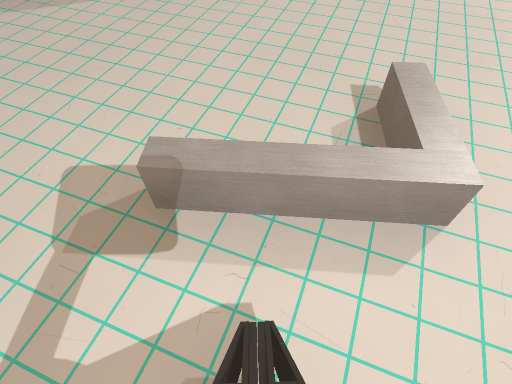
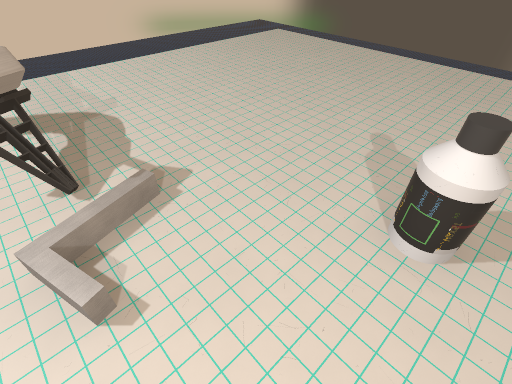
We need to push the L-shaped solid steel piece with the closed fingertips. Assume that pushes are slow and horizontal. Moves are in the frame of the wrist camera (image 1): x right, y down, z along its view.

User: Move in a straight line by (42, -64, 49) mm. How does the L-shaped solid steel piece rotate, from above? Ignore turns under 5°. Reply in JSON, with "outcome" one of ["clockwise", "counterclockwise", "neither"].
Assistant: {"outcome": "neither"}

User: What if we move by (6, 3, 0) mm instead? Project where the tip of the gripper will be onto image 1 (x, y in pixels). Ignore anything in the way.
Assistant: (274, 346)

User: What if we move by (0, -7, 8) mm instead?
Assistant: (257, 306)

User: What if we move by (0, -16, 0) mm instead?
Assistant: (257, 290)
